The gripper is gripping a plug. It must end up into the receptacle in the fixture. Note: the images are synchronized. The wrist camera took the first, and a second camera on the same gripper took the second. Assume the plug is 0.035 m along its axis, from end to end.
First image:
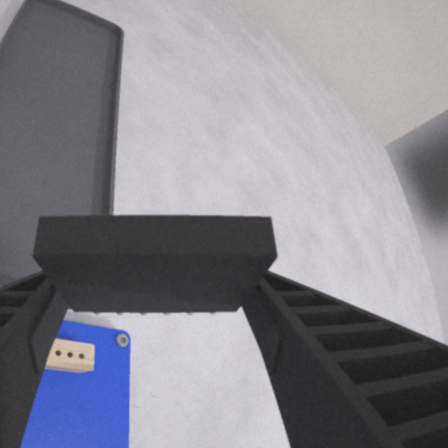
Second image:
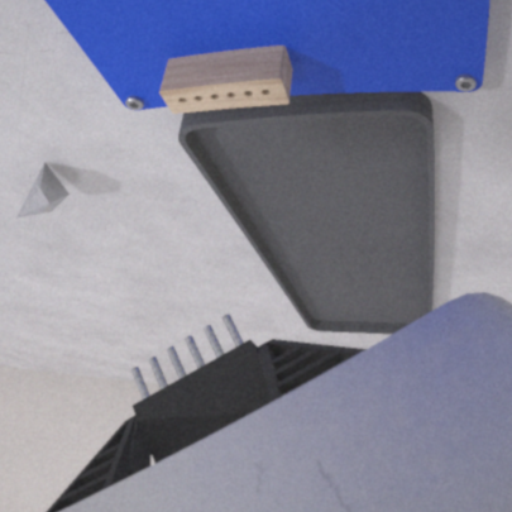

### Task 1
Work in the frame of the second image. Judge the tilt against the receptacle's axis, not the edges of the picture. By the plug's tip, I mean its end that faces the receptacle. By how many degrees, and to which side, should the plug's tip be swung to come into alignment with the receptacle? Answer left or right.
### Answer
30 degrees, right
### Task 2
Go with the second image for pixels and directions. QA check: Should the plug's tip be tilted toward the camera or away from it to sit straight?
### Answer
The tip should be tilted 16° toward the camera.
